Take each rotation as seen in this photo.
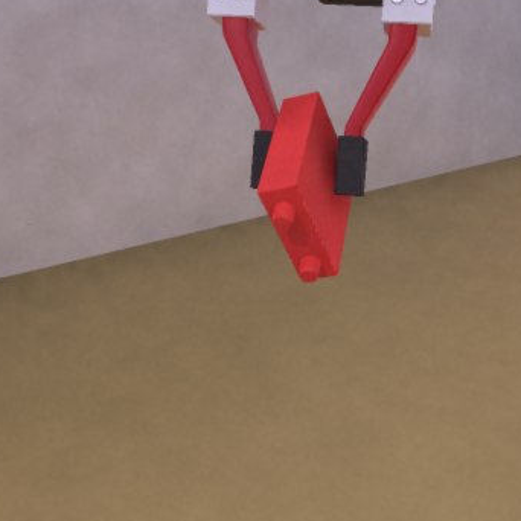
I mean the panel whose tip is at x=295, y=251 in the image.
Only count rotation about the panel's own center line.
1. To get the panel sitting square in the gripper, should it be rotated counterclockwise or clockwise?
Clockwise
